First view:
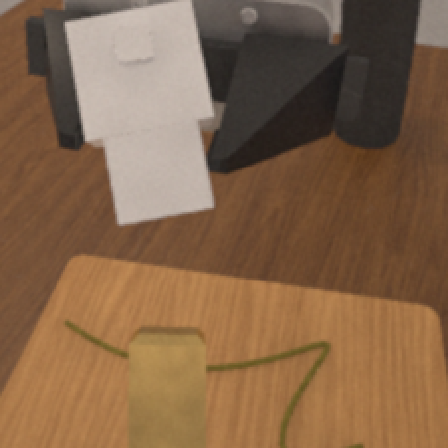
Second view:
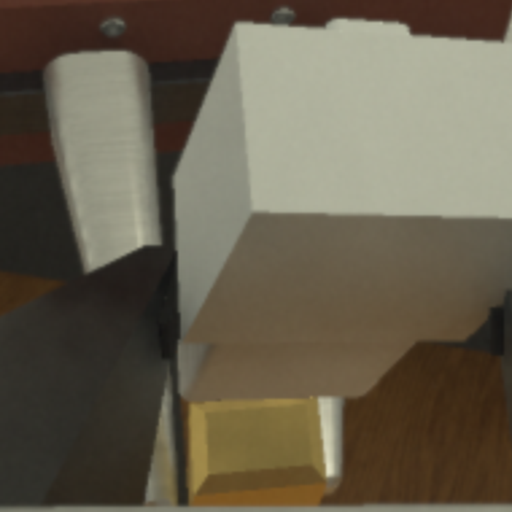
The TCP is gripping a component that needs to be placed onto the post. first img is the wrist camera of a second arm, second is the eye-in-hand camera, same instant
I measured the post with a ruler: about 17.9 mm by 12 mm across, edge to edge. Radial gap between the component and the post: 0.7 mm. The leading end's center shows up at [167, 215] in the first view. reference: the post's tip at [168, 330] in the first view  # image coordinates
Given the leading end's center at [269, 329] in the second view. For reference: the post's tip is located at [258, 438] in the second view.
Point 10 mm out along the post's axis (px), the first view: [168, 288]
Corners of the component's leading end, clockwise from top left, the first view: [117, 225], [125, 222], [212, 206], [215, 207]
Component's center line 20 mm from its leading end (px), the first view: [152, 133]
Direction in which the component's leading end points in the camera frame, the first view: [0.18, 0.98, -0.11]
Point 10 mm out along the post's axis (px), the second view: [262, 414]
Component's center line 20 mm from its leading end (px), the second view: [318, 258]
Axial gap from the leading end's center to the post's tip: 27.6 mm
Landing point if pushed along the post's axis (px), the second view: [256, 404]
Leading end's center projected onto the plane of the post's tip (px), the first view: [167, 334]
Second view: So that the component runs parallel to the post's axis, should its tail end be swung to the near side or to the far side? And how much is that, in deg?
2° to the near side
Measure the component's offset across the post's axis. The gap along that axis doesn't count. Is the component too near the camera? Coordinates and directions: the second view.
No
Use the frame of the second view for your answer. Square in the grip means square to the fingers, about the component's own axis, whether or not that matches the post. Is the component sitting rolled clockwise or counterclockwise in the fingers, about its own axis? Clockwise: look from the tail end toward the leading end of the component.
Counterclockwise
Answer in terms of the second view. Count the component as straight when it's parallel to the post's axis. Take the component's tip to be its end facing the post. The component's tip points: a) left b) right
a
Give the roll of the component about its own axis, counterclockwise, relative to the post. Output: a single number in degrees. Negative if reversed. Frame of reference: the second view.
0
